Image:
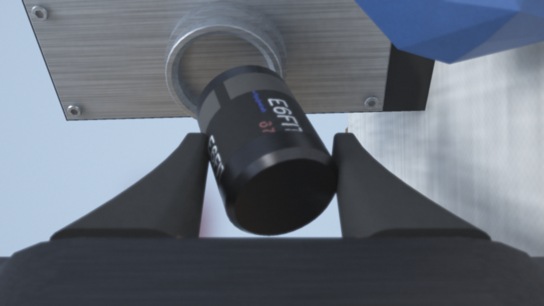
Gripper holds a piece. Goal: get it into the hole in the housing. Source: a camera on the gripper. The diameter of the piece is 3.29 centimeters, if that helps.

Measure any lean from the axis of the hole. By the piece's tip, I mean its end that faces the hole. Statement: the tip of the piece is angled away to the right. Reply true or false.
false
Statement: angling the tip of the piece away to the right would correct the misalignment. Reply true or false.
true
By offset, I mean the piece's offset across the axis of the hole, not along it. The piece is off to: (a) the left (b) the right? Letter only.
b
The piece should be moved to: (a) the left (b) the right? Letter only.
a
